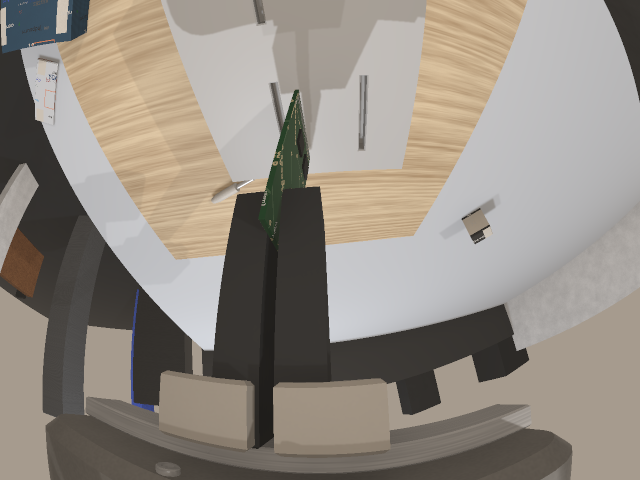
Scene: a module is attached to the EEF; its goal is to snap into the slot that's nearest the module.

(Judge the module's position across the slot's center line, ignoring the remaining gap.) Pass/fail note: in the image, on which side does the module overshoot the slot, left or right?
Right

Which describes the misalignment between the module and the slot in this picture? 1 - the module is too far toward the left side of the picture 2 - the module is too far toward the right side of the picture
2

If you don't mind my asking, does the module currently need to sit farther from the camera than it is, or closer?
farther

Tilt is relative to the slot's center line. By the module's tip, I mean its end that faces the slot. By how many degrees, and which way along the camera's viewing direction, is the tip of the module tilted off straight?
7.6° toward the camera

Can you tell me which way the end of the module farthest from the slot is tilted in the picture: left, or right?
Left

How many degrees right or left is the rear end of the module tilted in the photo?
6.0° left.

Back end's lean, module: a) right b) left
b
